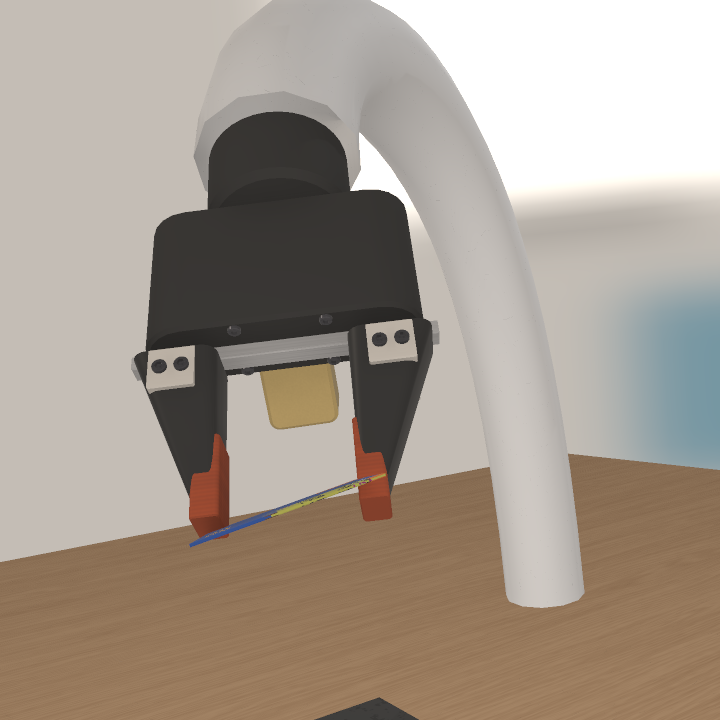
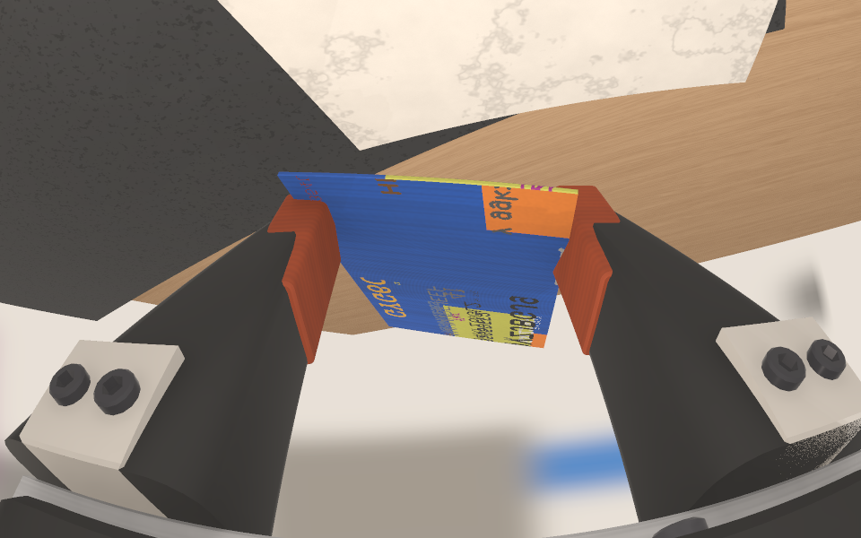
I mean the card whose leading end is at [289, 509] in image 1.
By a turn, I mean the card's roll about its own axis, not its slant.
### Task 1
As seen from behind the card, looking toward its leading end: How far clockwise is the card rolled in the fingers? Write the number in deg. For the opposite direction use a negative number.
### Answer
13
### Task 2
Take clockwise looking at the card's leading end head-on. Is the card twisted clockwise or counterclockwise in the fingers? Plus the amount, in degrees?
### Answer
counterclockwise, 13°
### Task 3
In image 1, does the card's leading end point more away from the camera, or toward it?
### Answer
toward
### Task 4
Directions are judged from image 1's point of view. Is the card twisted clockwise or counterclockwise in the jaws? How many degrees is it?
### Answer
counterclockwise, 13°
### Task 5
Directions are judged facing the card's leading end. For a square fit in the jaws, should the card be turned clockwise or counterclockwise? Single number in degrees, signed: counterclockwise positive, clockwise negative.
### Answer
-13
